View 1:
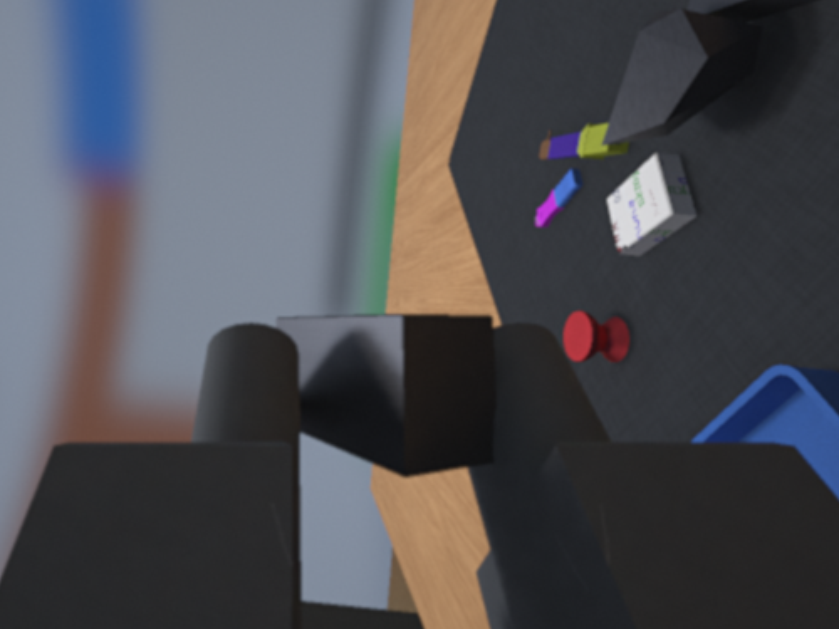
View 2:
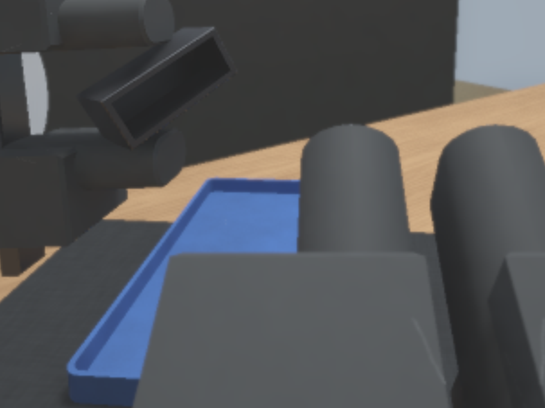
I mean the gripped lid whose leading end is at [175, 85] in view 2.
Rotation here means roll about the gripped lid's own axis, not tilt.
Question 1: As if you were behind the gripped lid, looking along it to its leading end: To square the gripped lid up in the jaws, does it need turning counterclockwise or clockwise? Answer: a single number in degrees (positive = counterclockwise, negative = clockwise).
26
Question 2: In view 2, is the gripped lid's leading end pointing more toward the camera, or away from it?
toward
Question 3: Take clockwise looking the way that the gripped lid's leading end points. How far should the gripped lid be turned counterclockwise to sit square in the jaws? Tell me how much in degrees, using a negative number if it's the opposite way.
26
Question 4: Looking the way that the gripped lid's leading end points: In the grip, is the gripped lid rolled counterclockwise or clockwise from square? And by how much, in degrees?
clockwise, 26°
